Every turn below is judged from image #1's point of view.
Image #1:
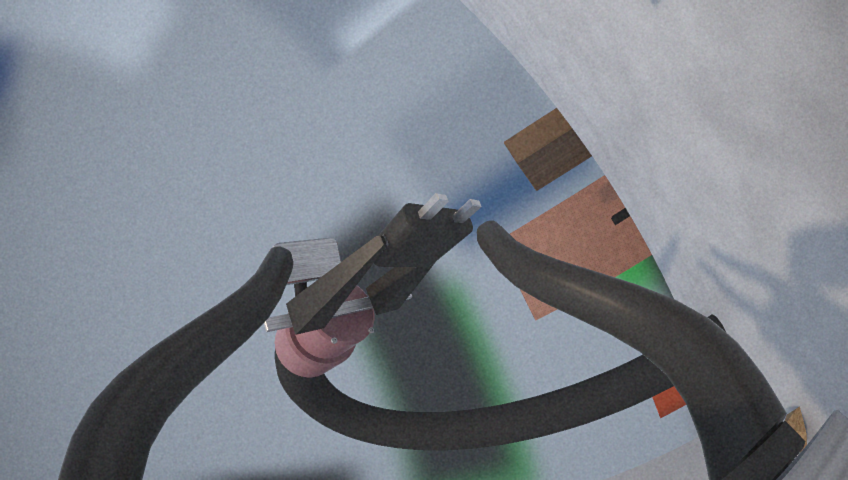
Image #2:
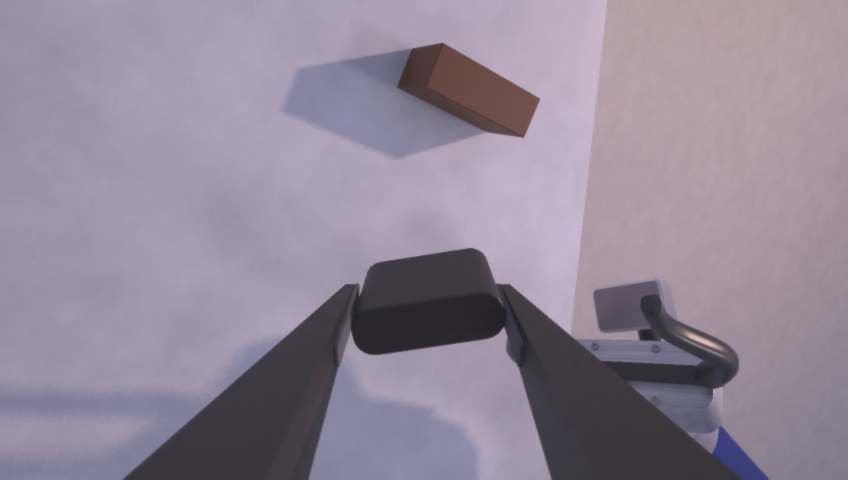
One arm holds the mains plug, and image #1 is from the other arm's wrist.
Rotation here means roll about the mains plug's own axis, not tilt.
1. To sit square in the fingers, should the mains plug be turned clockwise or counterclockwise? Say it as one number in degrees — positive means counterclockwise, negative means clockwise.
9
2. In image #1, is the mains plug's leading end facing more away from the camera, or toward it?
toward
